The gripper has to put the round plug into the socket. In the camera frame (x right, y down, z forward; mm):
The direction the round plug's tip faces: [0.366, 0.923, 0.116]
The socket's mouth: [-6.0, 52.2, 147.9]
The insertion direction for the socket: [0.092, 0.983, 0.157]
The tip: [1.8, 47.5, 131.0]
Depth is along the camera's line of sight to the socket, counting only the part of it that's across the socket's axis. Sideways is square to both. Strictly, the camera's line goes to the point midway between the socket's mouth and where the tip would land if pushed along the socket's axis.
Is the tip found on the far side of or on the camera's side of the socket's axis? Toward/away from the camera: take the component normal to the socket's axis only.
camera's side
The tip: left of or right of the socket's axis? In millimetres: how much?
right, 7.3 mm
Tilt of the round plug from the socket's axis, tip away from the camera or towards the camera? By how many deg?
towards, 3°
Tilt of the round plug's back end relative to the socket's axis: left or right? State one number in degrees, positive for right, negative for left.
-16
